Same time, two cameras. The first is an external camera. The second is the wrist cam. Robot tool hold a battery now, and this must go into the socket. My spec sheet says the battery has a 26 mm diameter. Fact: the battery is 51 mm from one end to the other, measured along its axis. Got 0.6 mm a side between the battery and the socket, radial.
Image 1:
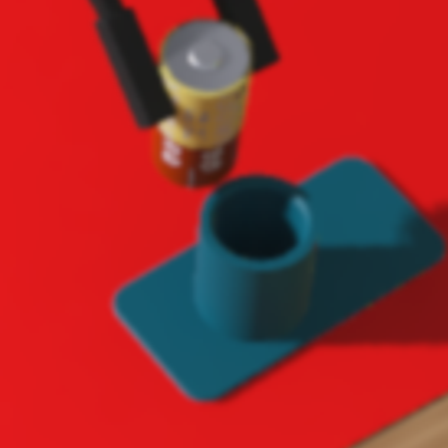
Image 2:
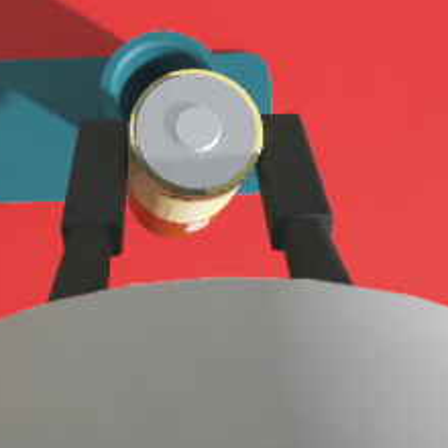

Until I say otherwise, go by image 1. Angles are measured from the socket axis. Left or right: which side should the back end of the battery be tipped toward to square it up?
Left

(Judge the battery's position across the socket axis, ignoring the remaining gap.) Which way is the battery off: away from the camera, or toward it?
away

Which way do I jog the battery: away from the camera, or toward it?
toward

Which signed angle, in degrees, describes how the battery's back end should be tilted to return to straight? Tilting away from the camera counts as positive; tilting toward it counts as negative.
+7.3°
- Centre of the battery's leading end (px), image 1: (194, 151)
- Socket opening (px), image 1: (259, 220)
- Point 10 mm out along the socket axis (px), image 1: (261, 199)
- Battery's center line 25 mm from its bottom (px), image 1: (200, 105)
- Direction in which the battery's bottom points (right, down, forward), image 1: [-0.04, 0.45, 0.89]
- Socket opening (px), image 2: (163, 90)
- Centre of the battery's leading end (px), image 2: (175, 191)
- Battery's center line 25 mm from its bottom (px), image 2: (184, 165)
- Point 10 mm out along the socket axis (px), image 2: (163, 79)
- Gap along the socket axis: 3.9 mm
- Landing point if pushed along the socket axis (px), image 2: (174, 192)
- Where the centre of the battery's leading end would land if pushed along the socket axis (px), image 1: (194, 160)
